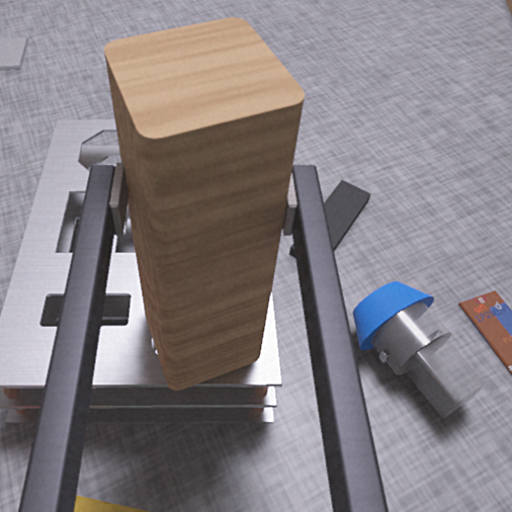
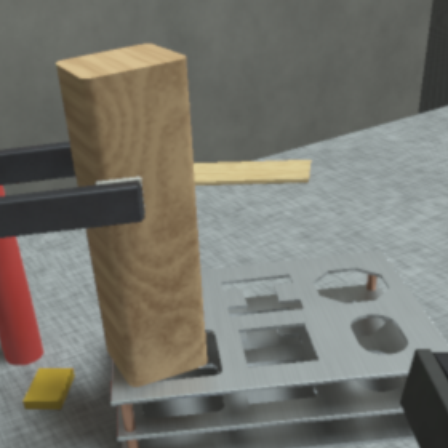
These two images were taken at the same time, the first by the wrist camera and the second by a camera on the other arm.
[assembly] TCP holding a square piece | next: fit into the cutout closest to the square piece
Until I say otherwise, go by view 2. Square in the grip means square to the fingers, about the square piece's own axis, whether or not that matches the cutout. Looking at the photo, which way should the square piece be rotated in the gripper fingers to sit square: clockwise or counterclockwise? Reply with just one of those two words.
clockwise
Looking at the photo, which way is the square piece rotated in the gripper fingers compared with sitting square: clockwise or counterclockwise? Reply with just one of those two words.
counterclockwise
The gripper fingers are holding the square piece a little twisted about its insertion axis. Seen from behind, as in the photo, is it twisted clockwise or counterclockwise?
Counterclockwise
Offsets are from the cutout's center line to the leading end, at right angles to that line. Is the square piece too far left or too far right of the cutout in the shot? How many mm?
Left, 9.7 mm
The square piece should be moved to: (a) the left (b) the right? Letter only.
b
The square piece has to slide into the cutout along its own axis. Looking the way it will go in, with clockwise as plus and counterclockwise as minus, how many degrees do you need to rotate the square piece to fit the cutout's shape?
+20°
